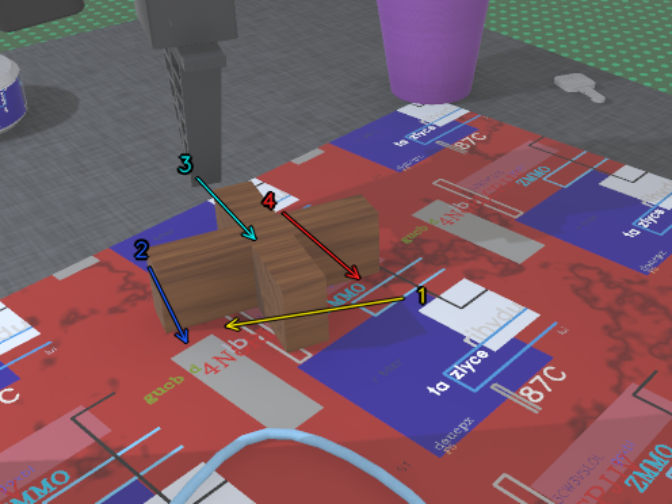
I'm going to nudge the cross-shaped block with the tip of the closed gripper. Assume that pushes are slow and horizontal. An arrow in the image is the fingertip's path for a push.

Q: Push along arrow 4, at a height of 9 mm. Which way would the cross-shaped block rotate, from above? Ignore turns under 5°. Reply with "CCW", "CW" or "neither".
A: CW
